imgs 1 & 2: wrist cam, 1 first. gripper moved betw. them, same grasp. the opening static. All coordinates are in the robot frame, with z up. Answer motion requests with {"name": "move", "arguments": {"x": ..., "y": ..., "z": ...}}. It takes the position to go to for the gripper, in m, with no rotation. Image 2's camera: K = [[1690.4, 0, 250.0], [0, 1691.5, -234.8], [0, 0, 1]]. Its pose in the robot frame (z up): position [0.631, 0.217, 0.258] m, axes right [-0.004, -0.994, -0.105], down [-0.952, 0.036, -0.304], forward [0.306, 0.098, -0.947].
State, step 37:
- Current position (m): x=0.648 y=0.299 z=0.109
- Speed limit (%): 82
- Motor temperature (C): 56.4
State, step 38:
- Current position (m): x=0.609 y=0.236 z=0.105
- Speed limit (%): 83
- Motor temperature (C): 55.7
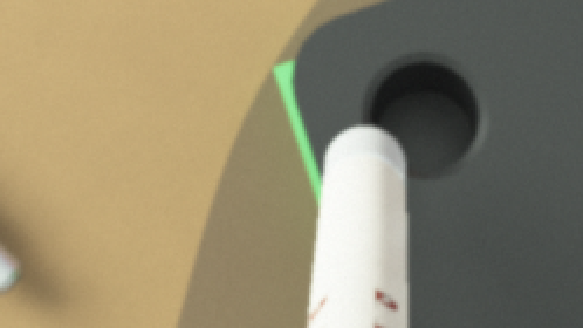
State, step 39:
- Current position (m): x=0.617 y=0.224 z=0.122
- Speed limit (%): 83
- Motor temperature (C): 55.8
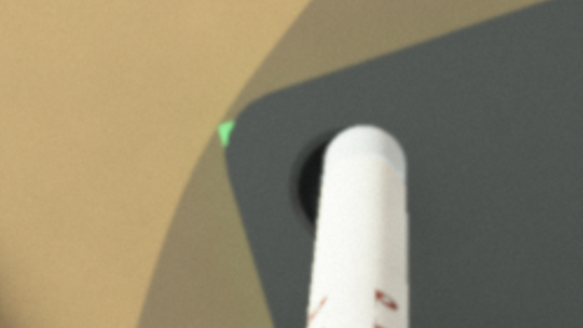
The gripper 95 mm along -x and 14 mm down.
{"name": "move", "arguments": {"x": 0.522, "y": 0.224, "z": 0.108}}
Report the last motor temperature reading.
55.8 C
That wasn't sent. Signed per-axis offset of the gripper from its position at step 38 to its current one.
x=0.008 y=-0.012 z=0.017
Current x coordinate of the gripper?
0.617
